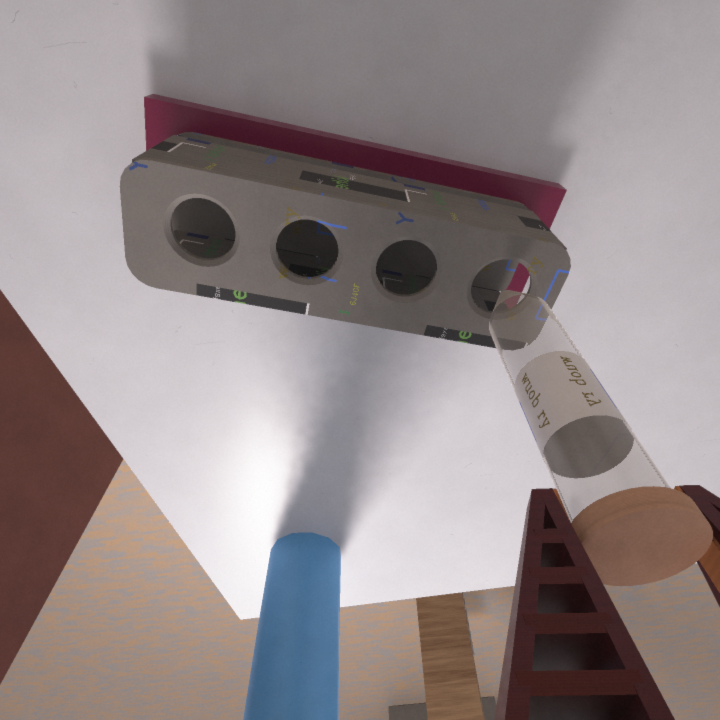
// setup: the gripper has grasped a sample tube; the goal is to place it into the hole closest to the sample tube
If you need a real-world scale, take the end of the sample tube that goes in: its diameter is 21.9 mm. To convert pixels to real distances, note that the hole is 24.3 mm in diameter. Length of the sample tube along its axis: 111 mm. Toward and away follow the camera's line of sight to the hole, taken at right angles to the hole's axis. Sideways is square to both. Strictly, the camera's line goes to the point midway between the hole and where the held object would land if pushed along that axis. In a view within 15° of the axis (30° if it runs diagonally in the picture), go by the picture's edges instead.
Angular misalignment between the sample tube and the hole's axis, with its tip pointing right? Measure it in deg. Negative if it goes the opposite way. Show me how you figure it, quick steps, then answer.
Tip at (506, 296)
50 mm back along its center line: (546, 371)
If it were straight, that would be at (546, 371)
The difference has a component of 0.1 px right
At about 3.44 px/mm, that's 0.1 / 3.44 = 0.0 mm
Its rear end leans asin(0.0 / 50) = 0° that way
Answer: 0

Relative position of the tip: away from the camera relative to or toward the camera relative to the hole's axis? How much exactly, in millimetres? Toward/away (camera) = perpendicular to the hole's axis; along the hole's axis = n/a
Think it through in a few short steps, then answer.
Tip at (506, 296), hole at (502, 289)
Gap along the axis ≈ 7.0 mm
Pushed straight in, it lands at (501, 288)
Its miss has a component of 1.2 px toward the camera
Scale that way ≈ 2.13 px/mm
Offset = 1.2 / 2.13 = 0.6 mm
Answer: toward, 0.6 mm
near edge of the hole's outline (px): (489, 265)
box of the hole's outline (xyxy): [471, 261, 532, 315]
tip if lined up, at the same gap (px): (506, 297)
